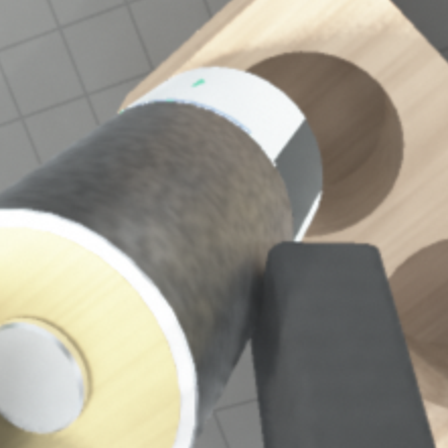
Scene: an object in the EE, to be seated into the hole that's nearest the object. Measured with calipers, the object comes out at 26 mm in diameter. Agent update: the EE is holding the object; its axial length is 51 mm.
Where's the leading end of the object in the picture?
(222, 164)

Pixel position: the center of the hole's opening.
(304, 145)

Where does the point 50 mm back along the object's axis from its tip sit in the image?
(36, 371)

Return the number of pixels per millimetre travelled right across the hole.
7.4

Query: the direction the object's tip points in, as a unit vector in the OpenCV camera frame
[0.37, -0.17, 0.91]

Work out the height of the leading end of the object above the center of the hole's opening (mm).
8.4 mm

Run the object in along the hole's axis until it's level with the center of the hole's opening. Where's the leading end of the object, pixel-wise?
(224, 144)

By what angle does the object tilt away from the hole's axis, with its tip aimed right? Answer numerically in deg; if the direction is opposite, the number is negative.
14

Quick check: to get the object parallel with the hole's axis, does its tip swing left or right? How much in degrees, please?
left, 14°

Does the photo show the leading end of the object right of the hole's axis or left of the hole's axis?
left

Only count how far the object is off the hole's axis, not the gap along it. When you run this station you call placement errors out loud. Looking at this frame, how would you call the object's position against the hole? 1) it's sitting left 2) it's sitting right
1

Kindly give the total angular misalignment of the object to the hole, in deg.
14°
